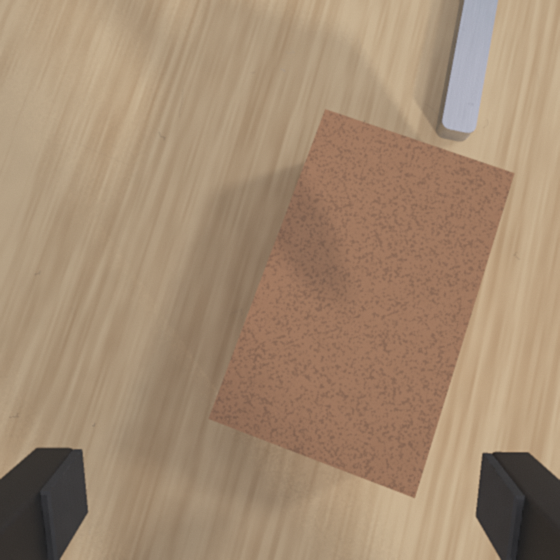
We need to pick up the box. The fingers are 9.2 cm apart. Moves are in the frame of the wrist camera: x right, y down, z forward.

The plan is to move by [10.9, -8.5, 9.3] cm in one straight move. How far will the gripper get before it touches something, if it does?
About 5.9 cm

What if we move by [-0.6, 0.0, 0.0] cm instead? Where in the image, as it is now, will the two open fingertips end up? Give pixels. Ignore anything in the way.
[61, 480] and [452, 484]

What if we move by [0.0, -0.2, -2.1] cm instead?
[37, 522] and [528, 527]
